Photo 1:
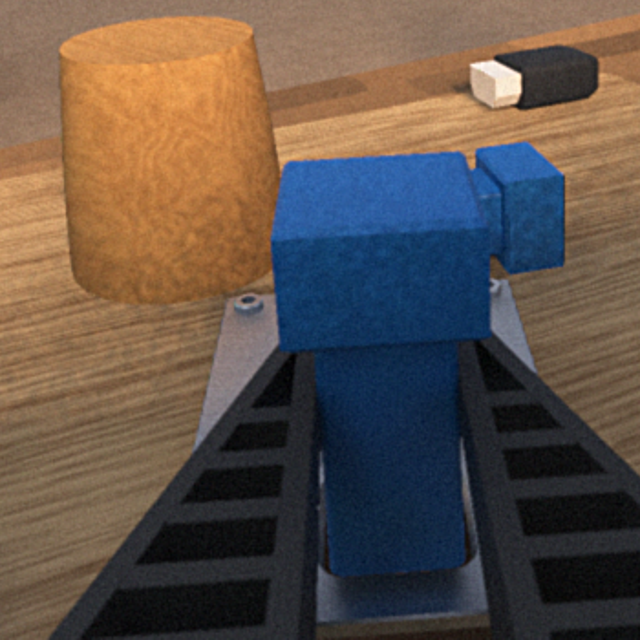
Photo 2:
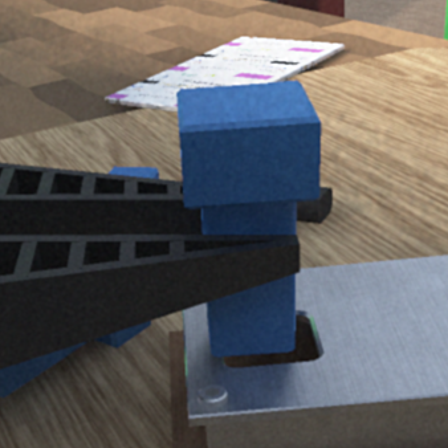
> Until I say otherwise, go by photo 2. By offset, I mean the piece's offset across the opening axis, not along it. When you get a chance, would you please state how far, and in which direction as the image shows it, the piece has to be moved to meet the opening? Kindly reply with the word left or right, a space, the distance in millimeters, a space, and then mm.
right 4 mm

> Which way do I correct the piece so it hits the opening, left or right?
right

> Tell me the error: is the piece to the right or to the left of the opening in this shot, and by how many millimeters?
To the left, 4 millimeters

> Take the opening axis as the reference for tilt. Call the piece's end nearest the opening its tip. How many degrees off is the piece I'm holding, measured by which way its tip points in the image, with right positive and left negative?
-2°
